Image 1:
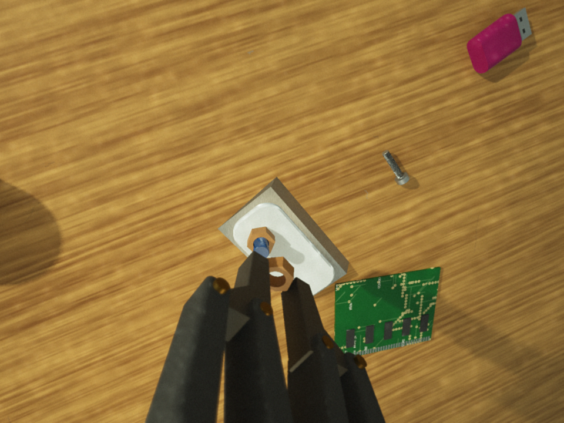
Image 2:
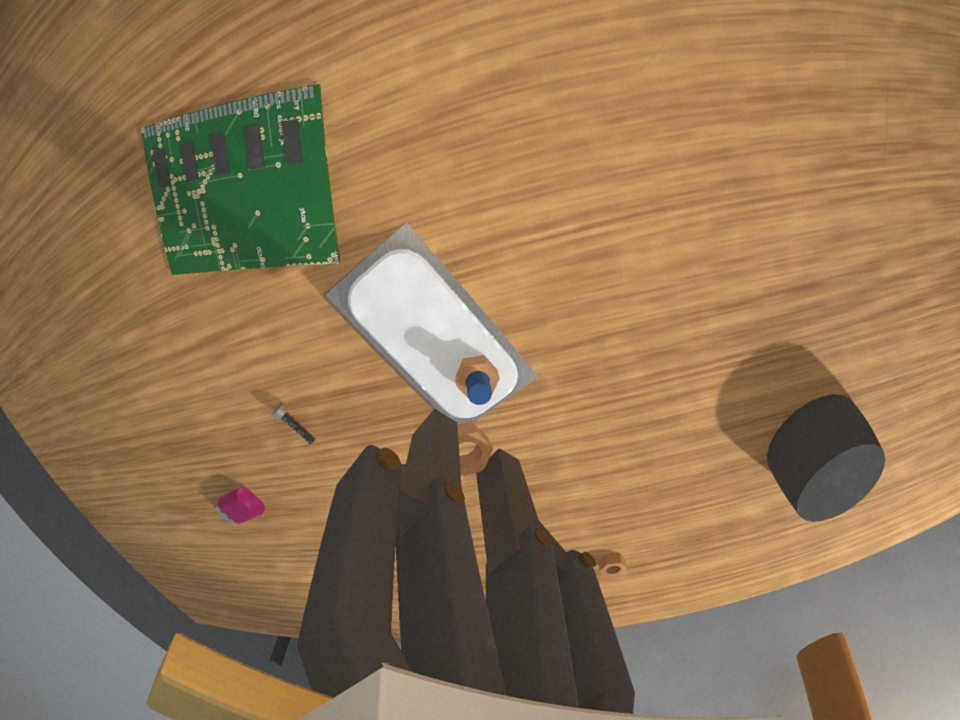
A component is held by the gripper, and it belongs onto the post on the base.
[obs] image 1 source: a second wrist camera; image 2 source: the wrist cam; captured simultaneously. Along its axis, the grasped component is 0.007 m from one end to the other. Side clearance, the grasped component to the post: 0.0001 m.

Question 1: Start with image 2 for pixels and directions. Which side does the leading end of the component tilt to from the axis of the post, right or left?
left

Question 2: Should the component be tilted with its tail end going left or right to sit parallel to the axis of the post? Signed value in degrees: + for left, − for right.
8.3

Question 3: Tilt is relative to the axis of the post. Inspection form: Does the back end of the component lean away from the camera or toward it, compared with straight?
The back end leans 4.4° toward the camera.

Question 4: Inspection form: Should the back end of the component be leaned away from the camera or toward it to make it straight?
The back end should be leaned 4.4° away from the camera.

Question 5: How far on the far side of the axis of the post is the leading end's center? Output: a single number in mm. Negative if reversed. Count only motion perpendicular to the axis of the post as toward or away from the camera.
3.5
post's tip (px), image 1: (261, 253)
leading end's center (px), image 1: (277, 268)
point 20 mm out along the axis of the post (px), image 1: (261, 277)
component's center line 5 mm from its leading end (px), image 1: (276, 276)
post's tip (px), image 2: (479, 395)
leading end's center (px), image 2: (462, 442)
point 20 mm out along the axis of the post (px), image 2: (485, 430)
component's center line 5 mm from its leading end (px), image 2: (465, 451)
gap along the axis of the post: 19.8 mm
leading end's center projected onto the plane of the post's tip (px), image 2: (459, 407)
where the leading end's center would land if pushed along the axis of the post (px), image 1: (274, 245)

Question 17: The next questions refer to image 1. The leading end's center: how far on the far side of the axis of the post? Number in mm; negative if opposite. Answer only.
-3.9

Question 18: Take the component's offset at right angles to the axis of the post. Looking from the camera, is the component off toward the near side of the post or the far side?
Near side
